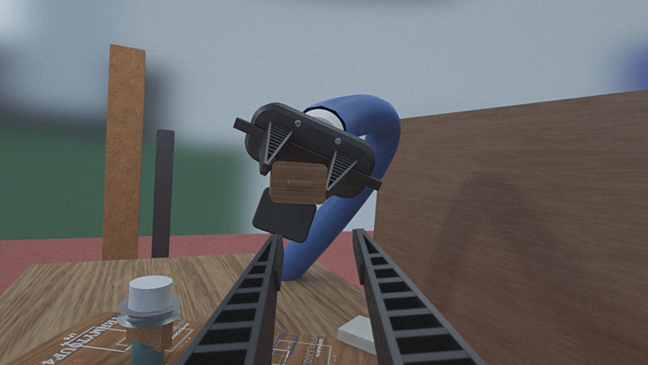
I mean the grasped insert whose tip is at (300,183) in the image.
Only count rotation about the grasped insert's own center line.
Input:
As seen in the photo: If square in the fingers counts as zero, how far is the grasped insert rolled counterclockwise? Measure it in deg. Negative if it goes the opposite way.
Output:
+20

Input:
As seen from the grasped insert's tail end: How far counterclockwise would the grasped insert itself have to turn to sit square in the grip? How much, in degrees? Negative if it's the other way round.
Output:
+20
